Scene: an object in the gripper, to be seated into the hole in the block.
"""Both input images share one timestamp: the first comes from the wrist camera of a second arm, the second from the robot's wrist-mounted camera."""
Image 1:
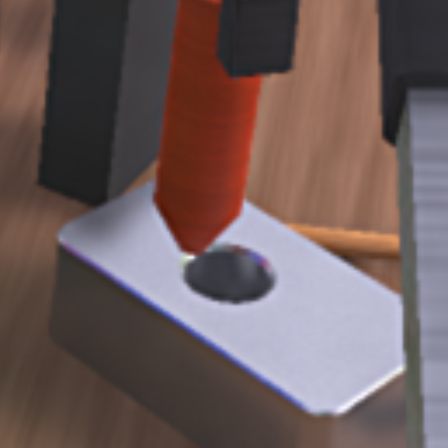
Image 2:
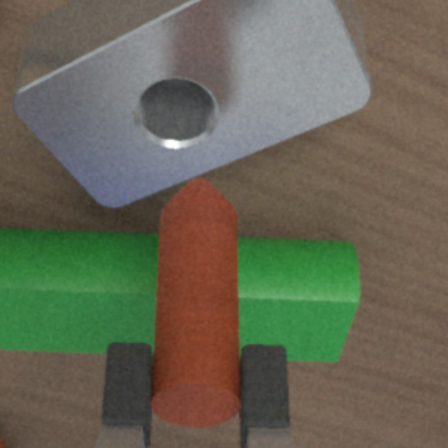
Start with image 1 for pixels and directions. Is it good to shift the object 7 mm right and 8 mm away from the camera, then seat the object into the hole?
Yes. It's already straight, so go ahead.
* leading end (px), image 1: (191, 247)
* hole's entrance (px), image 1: (227, 272)
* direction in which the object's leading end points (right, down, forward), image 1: [-0.10, 0.88, 0.46]
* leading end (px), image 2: (199, 185)
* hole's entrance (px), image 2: (176, 114)
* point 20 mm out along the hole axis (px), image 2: (173, 189)
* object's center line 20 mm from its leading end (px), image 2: (198, 265)
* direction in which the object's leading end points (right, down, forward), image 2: [0.03, -0.85, 0.53]
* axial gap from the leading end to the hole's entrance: 10 mm
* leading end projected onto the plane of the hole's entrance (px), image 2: (199, 151)
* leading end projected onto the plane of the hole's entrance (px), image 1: (184, 295)
